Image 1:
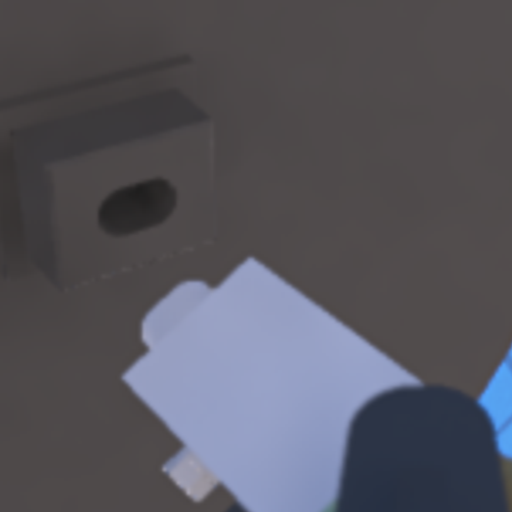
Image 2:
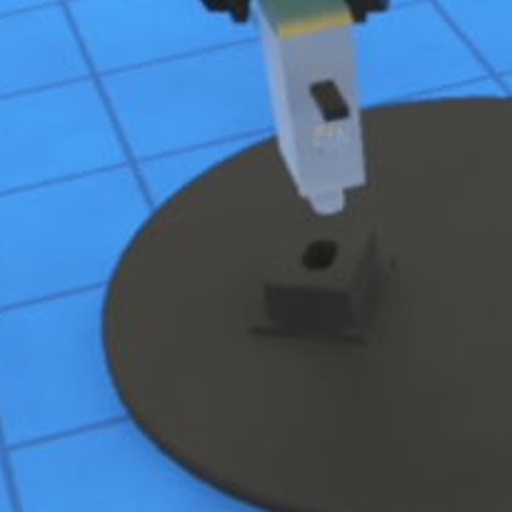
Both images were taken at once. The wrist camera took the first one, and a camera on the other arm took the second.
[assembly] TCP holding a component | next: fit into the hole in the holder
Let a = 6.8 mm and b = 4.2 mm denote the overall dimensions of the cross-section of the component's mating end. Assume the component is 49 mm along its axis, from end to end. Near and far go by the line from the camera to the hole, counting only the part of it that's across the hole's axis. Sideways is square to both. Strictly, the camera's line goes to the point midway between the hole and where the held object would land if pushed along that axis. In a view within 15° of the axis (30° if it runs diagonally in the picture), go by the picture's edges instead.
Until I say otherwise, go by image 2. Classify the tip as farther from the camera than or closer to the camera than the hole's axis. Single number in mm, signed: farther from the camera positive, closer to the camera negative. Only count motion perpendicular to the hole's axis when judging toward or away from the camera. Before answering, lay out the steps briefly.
Image 2: tip at x=326, y=201, hole at x=319, y=254
Image 1: tip at x=175, y=313, hole at x=138, y=207
Let g be the gap along the axis, d the offset away from image 2's camera, and s the offset to the right in image 2
s ≈ 1.7 mm
In image 2 it looks 7.1 mm out along the axis: 0.82 g + 0.57 d = 7.1
In image 1 it looks 4.0 mm across the axis (down is positive): -0.96 d + 0.27 s = 4.0
Solving: g = 11.2 mm, d = -3.7 mm
=> -3.7
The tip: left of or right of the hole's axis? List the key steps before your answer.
Tip at x=326, y=201, hole at x=319, y=254
Gap along the axis ≈ 11.2 mm
Pushed straight in, it lands at x=333, y=268
Its miss has a component of 11.8 px right
Scale that way ≈ 7.09 px/mm
Offset = 11.8 / 7.09 = 1.7 mm
=> Right
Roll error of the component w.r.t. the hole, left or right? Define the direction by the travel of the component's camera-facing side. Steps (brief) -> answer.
Across its tip, its midline runs from x=311, y=204 to x=341, y=198
Matched to the hole, that would run from x=311, y=201 to x=341, y=202
So it's rolled about 29° right
=> Right
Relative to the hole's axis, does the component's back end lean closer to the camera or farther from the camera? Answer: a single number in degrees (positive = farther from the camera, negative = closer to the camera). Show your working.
If it were straight, the component would be seen about 57° from end-on
It's seen about 60° from end-on
Its back end leans 60 - 57 = 3° farther from the camera, so its tip points closer to the camera
=> 3
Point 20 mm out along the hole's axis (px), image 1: x=264, y=332
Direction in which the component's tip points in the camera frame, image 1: [-0.67, -0.53, 0.52]
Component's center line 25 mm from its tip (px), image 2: x=304, y=30
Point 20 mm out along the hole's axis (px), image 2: x=307, y=132
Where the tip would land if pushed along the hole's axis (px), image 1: x=108, y=244
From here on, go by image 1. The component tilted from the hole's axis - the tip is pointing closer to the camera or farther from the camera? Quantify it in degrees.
Farther, 1°
